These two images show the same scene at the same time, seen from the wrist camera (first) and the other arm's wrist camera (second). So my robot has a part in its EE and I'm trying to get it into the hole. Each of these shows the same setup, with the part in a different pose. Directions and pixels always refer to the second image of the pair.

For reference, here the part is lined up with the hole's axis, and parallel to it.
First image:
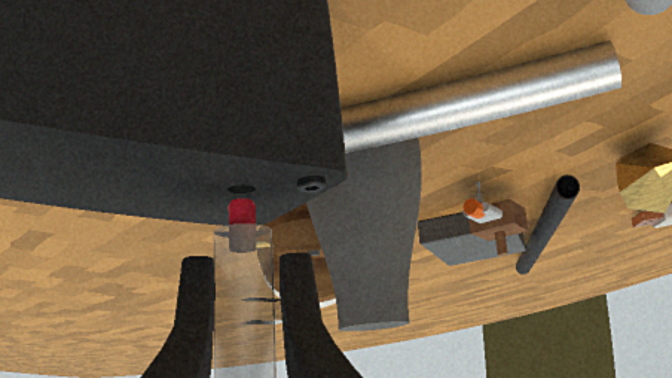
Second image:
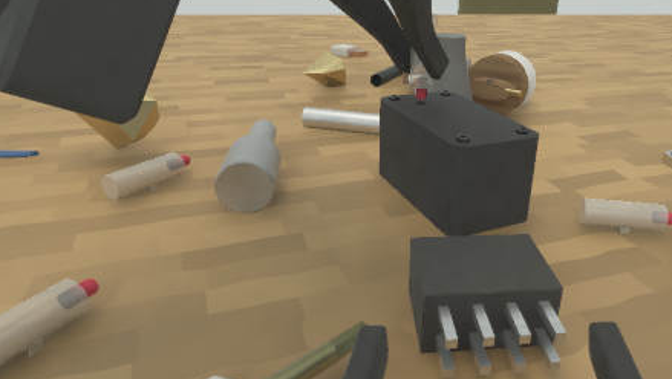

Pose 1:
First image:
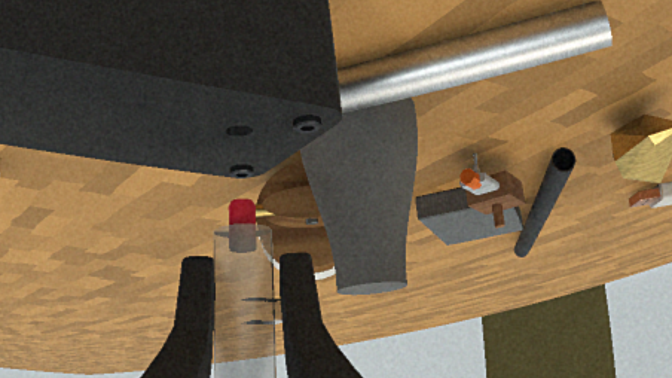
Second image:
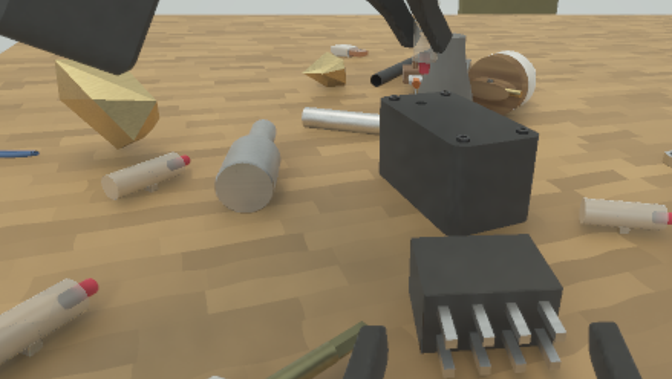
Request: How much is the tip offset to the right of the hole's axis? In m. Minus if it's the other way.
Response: +0.0006

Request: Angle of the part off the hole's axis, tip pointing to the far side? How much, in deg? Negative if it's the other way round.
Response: 0

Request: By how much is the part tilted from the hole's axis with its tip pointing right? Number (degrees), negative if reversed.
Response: 0
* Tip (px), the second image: (424, 73)
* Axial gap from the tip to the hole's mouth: 0.0117 m

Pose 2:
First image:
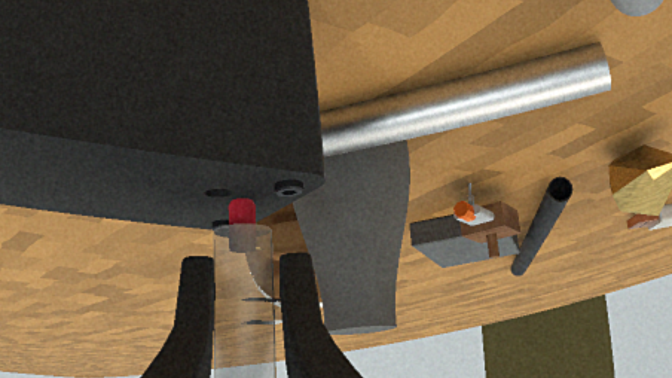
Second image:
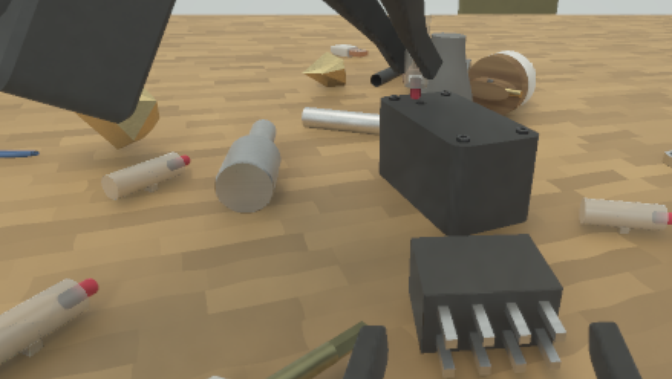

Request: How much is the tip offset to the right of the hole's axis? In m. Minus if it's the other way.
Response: -0.0024

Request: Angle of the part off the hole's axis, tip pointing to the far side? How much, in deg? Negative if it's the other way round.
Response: 0

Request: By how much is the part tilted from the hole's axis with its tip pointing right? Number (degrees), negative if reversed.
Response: 0
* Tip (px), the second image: (415, 97)
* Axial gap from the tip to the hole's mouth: 0.0013 m

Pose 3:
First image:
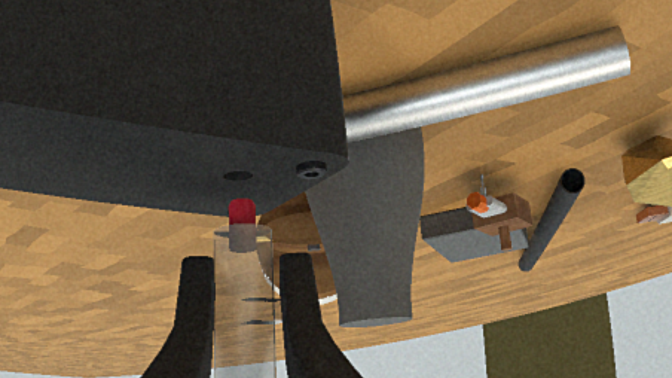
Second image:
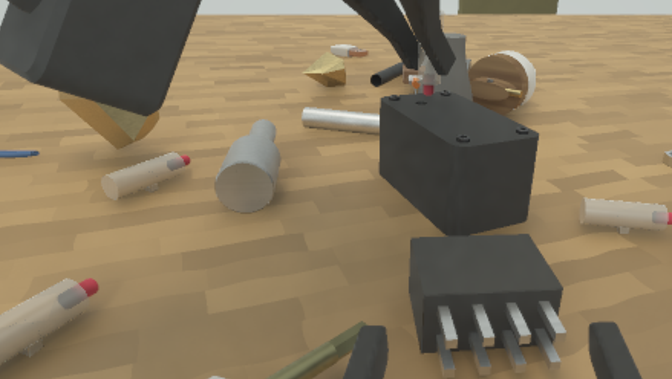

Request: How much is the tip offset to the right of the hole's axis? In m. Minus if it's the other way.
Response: +0.0027

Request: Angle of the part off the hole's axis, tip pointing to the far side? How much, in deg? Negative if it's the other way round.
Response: 0

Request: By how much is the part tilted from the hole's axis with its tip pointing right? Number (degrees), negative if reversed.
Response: 0
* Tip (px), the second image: (428, 94)
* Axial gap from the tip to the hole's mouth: 0.0025 m

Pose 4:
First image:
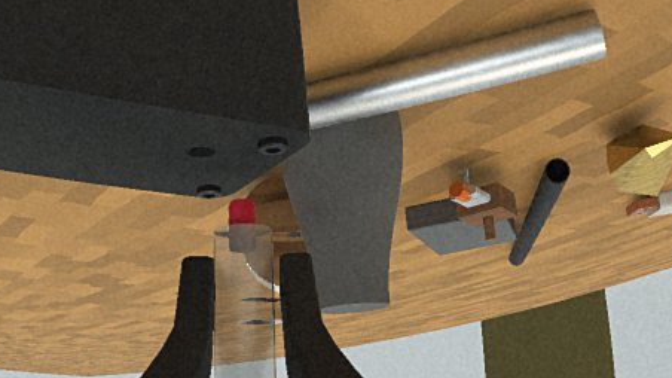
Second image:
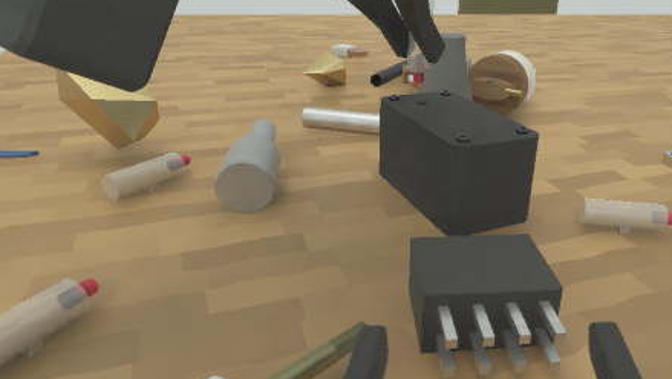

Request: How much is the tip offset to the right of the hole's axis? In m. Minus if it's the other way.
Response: -0.0014

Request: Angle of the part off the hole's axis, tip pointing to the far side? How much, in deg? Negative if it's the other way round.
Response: 0

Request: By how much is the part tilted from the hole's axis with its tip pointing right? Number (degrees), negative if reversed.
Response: 0
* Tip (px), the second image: (418, 82)
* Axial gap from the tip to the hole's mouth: 0.0063 m
